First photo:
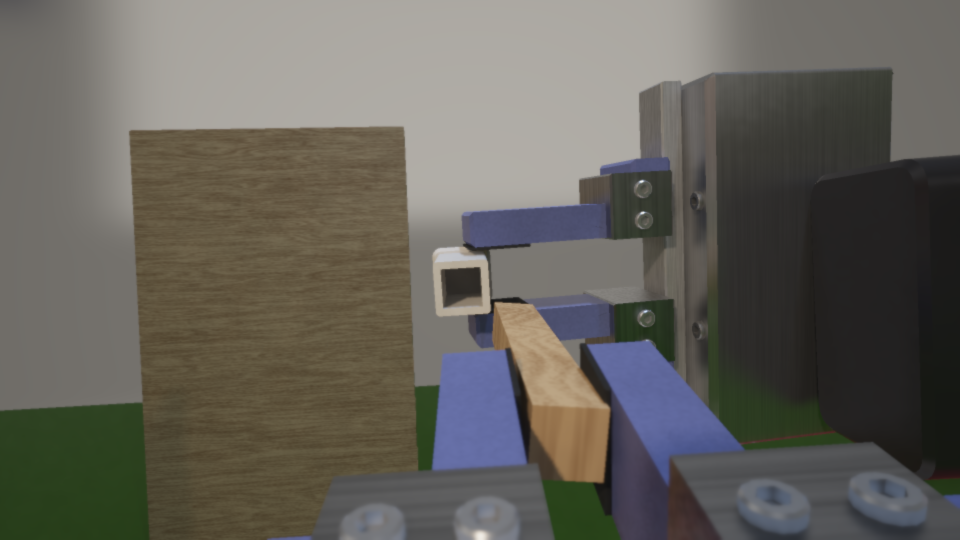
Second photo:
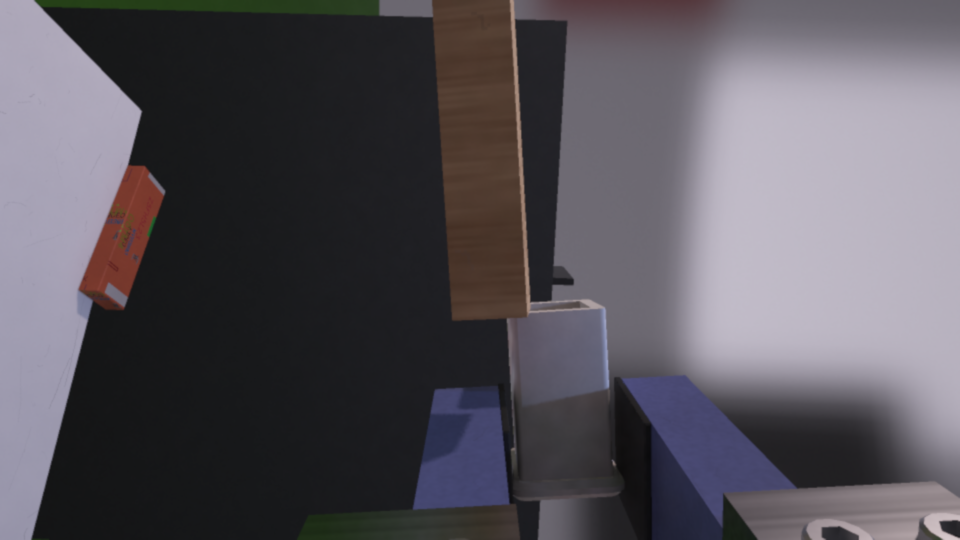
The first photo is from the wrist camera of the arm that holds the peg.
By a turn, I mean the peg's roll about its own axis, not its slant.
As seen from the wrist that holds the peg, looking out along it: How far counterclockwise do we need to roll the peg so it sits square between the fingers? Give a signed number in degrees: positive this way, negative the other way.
7
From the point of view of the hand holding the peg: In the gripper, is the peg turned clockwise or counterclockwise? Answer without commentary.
clockwise
